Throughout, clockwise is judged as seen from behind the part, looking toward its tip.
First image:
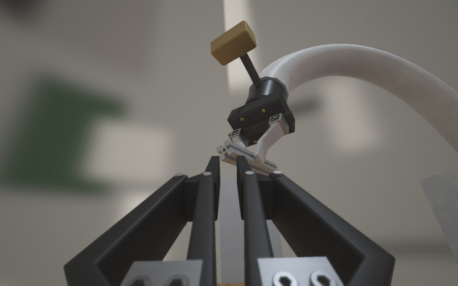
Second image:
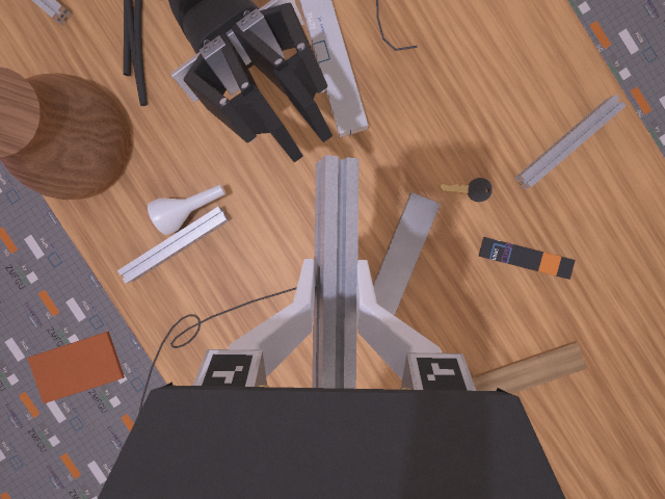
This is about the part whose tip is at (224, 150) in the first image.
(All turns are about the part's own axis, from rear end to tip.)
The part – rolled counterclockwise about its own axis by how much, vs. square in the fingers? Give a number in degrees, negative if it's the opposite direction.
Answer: -19
